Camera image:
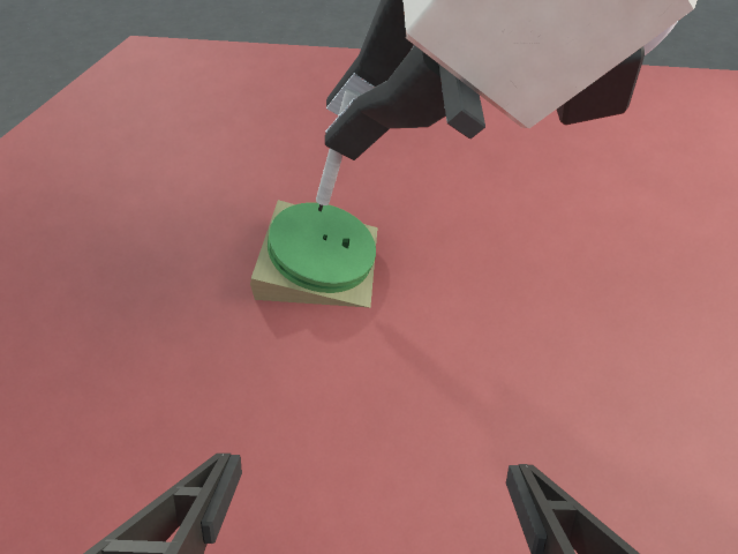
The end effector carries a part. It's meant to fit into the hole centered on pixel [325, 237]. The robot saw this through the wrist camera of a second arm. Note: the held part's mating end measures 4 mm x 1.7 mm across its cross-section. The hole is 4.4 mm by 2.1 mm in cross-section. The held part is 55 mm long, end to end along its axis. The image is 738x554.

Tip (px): (320,209)
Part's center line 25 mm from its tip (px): (333,161)
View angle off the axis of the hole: 46°
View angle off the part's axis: 61°
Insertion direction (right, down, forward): [-0.29, 0.62, 0.73]

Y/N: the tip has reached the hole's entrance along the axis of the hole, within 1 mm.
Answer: No
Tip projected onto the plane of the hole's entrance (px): (314,230)
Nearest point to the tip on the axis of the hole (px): (331,216)

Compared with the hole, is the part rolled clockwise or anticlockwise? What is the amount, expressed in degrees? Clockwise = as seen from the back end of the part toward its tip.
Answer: Unclear from this view: somewhere between 41° clockwise and 7° anticlockwise. I'd look again from closer, or from another side.

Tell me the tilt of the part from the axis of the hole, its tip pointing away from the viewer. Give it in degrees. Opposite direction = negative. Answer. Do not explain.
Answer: -12

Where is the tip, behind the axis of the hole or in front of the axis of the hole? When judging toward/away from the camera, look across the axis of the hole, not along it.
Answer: Behind

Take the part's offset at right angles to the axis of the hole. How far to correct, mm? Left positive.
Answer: -6 mm

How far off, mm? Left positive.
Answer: 6 mm
